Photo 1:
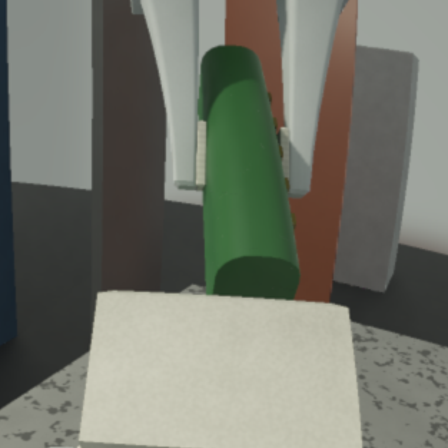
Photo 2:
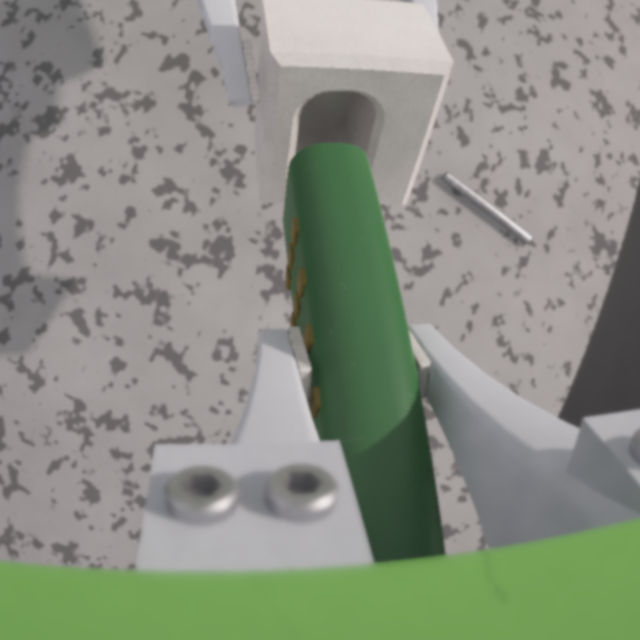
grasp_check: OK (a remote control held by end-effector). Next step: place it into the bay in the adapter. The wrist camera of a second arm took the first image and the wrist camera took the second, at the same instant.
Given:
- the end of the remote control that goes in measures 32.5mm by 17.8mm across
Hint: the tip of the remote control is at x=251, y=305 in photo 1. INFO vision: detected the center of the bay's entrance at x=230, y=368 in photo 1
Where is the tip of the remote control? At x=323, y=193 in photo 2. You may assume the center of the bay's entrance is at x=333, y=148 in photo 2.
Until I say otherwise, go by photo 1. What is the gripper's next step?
Move the remote control 4.6 mm to the left. Then push it straight in.
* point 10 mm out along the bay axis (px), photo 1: x=230, y=327
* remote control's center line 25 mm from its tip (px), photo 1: x=244, y=222
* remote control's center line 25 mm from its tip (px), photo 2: x=339, y=286
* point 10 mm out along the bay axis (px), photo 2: x=339, y=177
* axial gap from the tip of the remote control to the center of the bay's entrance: 15.7 mm
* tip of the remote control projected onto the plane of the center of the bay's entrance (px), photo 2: x=315, y=147
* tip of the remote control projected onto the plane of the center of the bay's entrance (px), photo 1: x=253, y=369
